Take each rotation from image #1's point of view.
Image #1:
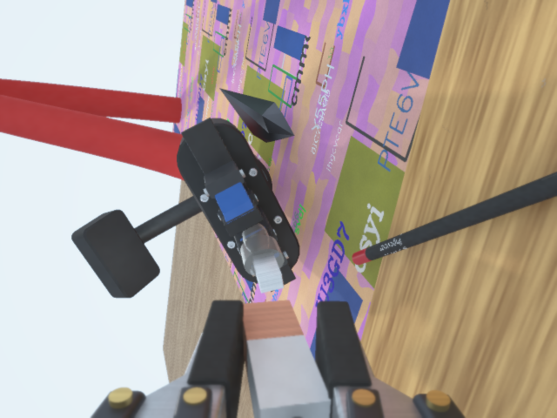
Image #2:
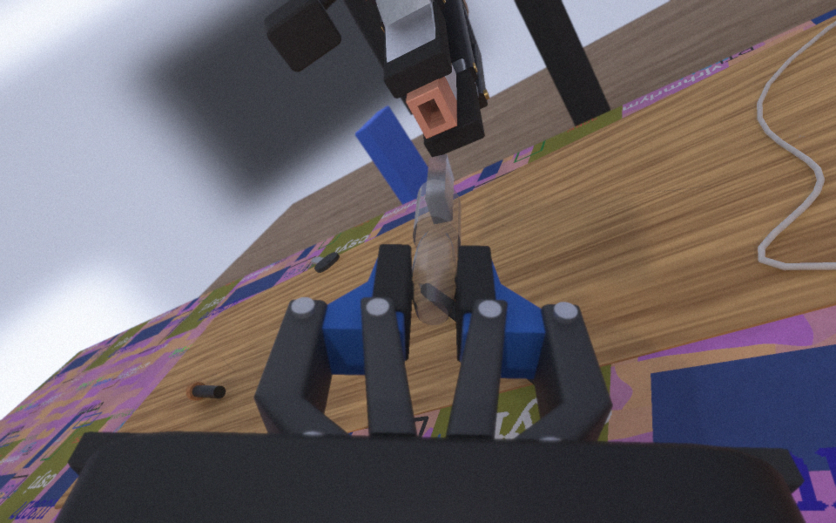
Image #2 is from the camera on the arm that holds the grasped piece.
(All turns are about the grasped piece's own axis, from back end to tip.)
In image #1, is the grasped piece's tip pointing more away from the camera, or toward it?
toward
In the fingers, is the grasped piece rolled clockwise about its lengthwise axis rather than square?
yes
